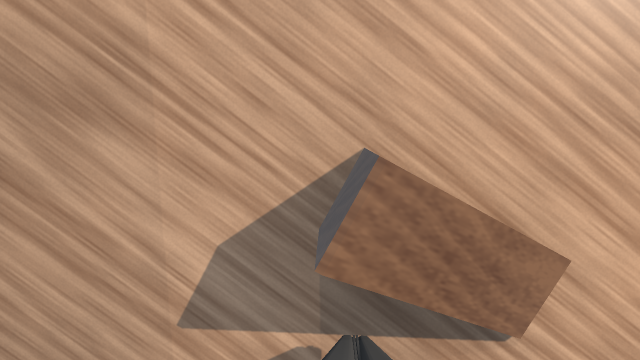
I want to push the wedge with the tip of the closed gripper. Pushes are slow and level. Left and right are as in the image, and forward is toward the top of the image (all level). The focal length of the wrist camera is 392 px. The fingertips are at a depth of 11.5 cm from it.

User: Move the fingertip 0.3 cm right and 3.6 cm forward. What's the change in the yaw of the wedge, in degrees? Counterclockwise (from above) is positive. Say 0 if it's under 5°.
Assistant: -24

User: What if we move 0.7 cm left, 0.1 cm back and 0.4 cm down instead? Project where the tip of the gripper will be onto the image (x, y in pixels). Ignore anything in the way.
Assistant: [330, 345]

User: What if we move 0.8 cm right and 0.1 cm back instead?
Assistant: [382, 355]
